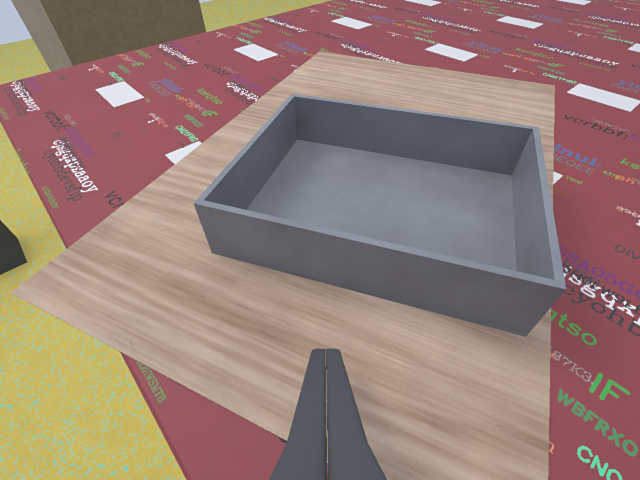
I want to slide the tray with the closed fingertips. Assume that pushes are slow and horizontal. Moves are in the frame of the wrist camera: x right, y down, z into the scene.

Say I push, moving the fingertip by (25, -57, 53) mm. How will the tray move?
It slides along with almost no turn.
